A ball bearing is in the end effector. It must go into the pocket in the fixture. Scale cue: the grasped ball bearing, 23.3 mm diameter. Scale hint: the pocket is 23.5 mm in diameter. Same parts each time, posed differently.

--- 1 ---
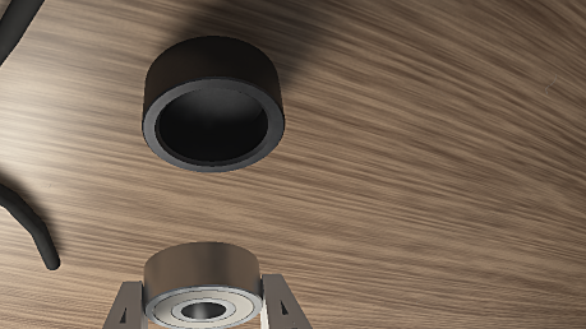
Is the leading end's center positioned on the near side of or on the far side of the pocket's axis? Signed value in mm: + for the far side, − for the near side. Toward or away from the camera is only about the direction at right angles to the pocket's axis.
11

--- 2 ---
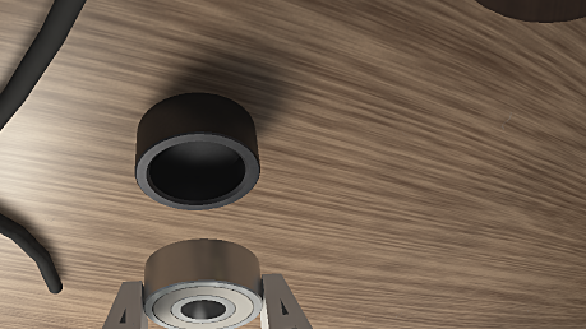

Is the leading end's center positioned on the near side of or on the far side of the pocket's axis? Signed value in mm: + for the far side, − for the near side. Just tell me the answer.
-7

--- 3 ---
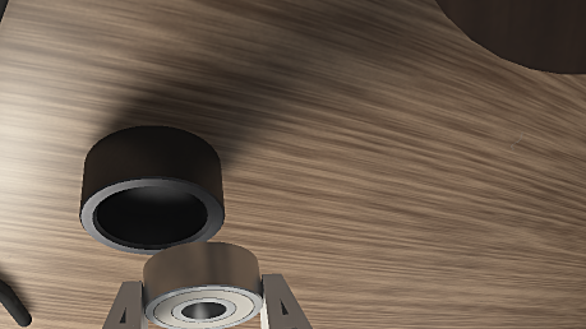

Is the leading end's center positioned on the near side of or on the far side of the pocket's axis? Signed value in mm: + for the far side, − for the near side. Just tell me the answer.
1
